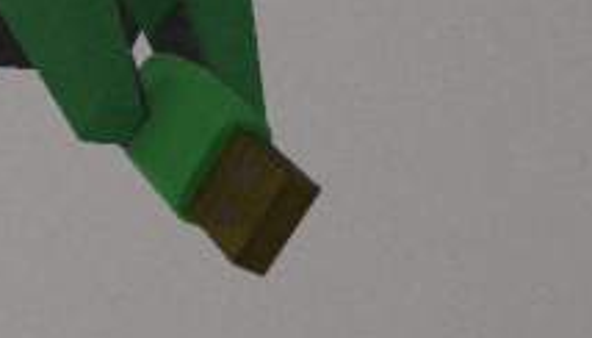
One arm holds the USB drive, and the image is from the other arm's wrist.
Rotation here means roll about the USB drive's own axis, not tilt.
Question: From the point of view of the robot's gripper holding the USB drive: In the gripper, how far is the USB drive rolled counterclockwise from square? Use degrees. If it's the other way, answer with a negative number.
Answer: 17

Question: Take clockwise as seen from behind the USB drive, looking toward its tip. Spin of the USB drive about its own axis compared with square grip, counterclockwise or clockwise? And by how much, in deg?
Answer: counterclockwise, 17 degrees

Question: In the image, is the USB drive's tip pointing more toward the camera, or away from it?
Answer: toward
